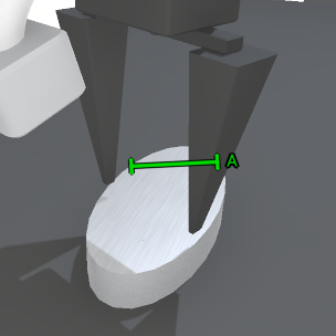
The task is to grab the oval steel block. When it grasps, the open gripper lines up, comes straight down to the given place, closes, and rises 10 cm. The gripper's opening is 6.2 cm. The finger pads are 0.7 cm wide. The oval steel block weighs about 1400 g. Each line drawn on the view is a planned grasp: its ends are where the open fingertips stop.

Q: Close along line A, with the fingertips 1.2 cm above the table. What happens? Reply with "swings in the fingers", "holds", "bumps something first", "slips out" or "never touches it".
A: slips out
